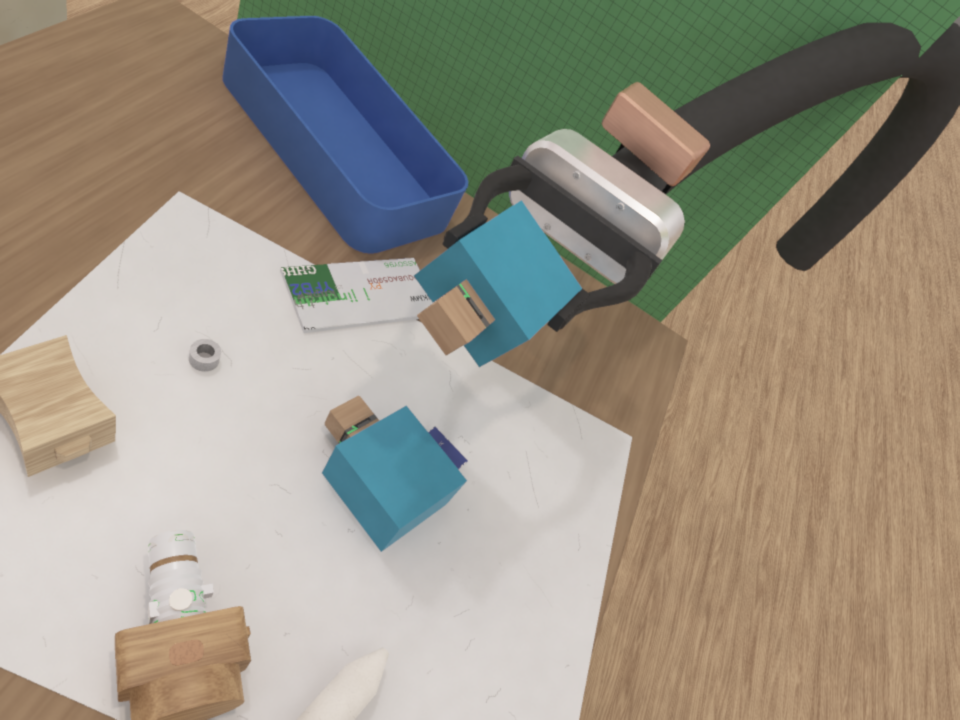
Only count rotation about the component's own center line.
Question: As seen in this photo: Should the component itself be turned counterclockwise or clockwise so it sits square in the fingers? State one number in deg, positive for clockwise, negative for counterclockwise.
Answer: -22.2
